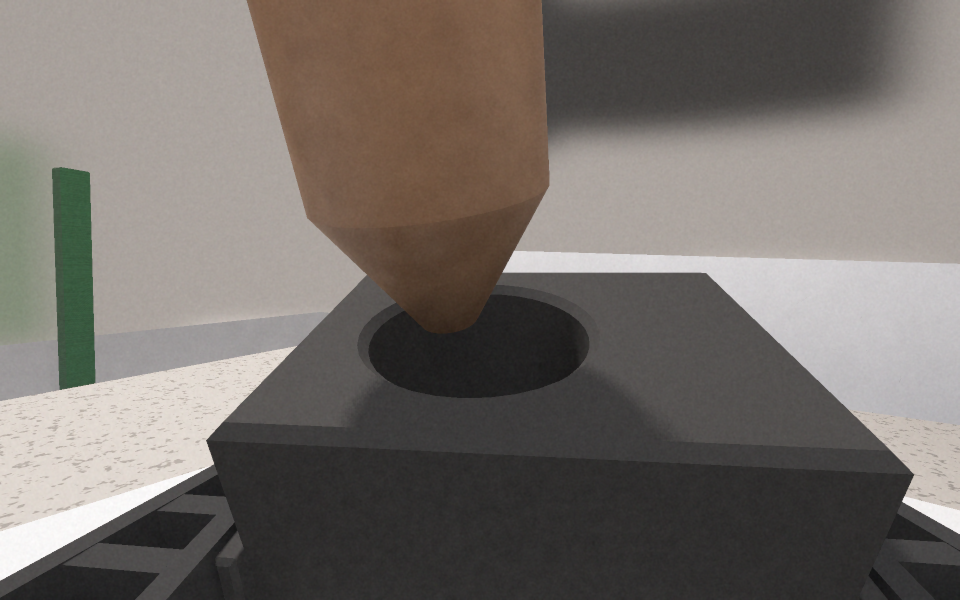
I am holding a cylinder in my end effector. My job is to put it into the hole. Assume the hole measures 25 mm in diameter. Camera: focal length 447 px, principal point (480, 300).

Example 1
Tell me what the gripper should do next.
Tilt the cylinder's rear end 4 degrees right, pivoting on its tip. Move the cylinder 3.2 mm right and 1.1 mm away from the camera. Then push it straight in.
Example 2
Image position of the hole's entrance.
(478, 327)
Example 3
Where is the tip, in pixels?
(449, 319)
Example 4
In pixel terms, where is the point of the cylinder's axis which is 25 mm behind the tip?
(409, 65)
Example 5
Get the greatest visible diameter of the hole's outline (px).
223 px
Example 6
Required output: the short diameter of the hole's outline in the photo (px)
103 px
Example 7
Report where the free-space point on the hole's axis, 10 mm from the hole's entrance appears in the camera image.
(474, 243)
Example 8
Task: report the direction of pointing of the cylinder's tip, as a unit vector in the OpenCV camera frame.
[0.11, 0.90, 0.42]
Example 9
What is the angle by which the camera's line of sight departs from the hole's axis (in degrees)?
63 degrees
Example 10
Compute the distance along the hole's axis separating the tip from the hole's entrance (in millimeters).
1.8 mm
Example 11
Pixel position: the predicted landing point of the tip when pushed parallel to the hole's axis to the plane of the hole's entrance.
(450, 333)
